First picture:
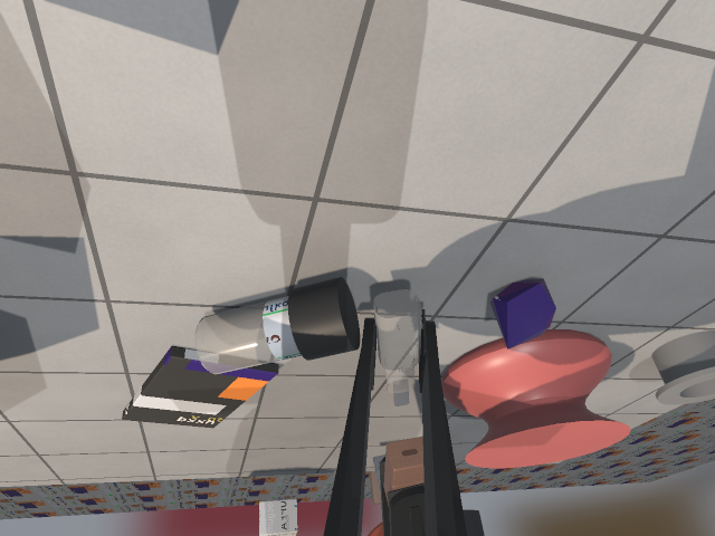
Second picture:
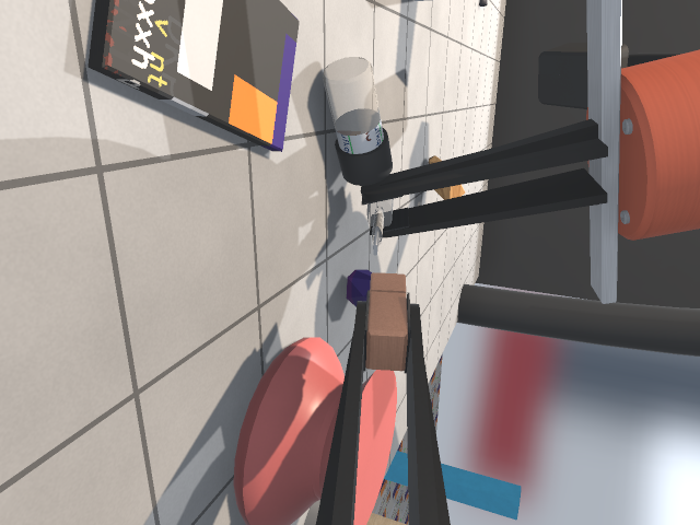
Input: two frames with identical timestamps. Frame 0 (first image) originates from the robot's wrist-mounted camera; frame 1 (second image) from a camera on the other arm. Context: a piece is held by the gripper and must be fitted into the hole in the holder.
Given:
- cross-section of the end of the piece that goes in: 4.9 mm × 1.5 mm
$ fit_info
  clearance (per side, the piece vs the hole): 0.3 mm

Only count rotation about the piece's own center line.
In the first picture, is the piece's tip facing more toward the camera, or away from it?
Away
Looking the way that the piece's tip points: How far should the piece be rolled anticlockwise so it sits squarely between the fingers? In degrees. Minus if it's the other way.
-13
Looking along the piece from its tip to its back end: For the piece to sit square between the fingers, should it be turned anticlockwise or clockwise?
Anticlockwise
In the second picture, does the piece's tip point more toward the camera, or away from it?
Toward
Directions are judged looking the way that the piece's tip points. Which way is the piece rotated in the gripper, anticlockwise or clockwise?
Anticlockwise
